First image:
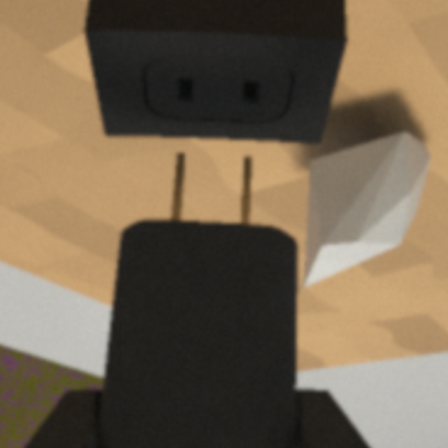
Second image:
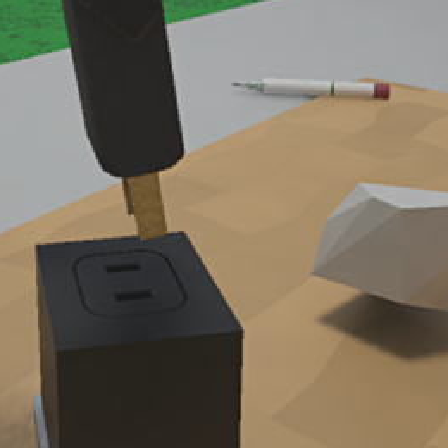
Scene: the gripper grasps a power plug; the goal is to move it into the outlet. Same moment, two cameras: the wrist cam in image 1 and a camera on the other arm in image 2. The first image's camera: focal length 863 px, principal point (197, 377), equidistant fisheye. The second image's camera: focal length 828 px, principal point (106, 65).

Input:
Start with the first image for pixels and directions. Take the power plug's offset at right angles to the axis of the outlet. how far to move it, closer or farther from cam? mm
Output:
closer, 4.5 mm
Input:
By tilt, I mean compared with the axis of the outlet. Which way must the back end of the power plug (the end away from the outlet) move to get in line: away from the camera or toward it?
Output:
Away from the camera
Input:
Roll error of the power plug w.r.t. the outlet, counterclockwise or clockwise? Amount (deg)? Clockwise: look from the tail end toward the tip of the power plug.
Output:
0°
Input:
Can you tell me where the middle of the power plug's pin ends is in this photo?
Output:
(214, 162)
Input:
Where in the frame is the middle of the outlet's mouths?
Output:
(217, 91)
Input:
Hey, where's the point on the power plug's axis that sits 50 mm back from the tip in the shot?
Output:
(198, 405)
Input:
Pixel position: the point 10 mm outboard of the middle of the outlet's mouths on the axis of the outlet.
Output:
(216, 134)
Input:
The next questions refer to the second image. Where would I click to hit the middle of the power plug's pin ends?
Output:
(146, 224)
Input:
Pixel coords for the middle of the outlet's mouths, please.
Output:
(127, 281)
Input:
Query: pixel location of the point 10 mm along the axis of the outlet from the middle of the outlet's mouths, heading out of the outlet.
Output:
(127, 241)
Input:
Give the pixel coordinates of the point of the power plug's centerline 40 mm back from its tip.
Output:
(118, 55)
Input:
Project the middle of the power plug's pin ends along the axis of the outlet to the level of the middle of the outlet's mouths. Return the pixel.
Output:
(147, 279)
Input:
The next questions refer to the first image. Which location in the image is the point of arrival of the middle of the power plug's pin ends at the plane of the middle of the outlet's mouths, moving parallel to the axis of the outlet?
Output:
(216, 102)
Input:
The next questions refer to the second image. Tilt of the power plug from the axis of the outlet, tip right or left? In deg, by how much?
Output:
Right, 9°
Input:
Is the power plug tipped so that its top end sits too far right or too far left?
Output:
left
